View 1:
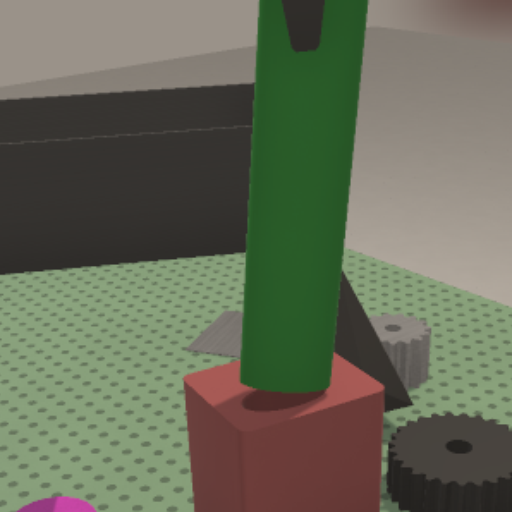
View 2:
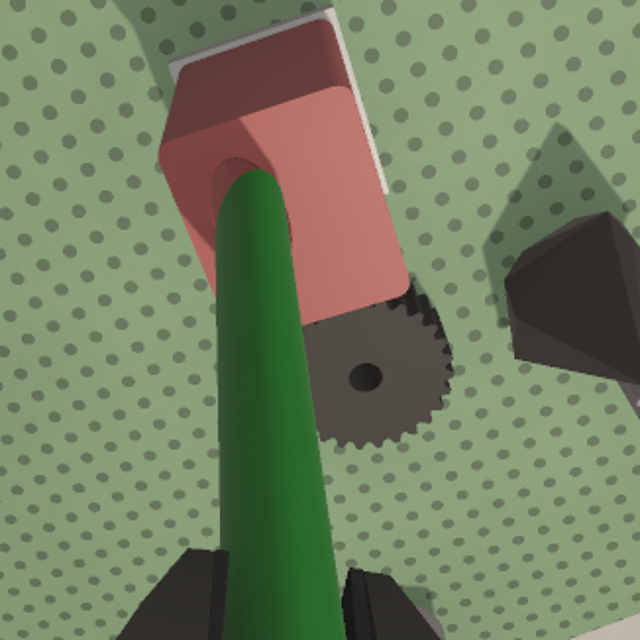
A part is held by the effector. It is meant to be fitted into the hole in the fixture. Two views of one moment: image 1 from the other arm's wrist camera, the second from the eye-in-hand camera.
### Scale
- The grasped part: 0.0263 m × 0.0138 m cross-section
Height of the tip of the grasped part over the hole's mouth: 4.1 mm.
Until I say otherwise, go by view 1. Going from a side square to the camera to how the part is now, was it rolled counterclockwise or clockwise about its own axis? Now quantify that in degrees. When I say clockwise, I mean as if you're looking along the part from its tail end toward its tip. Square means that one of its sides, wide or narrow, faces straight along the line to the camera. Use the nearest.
Counterclockwise, 4°
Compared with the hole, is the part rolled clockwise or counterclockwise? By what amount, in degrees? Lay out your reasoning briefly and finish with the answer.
Across its tip, its midline runs from (240, 380) to (329, 384)
Matched to the hole, that would run from (245, 389) to (322, 375)
So it's rolled about 28° clockwise
So: Clockwise, 28°
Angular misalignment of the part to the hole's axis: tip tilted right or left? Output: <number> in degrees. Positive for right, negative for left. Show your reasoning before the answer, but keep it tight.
Tip at (285, 382)
50 mm back along its center line: (298, 209)
If it were straight, that would be at (281, 212)
The difference has a component of 17.2 px right
At about 3.81 px/mm, that's 17.2 / 3.81 = 4.5 mm
Its tail end leans asin(4.5 / 50) = 5° that way, so its tip points left
So: -5
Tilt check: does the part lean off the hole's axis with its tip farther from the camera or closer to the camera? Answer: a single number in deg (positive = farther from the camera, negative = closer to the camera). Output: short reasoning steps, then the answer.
If it were straight, the part would be seen about 63° from end-on
It's seen about 66° from end-on
Its tail end leans 66 - 63 = 3° farther from the camera, so its tip points closer to the camera
So: -3
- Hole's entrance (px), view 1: (285, 394)
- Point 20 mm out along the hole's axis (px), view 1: (283, 331)
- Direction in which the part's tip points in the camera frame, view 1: [-0.06, 0.89, 0.46]
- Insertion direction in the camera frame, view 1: [0.03, 0.86, 0.51]
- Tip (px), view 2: (249, 227)
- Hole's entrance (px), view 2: (250, 219)
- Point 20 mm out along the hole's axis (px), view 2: (249, 262)
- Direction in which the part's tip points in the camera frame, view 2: [-0.06, -0.56, 0.82]
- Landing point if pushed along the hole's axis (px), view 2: (250, 219)
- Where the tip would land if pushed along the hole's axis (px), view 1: (285, 394)
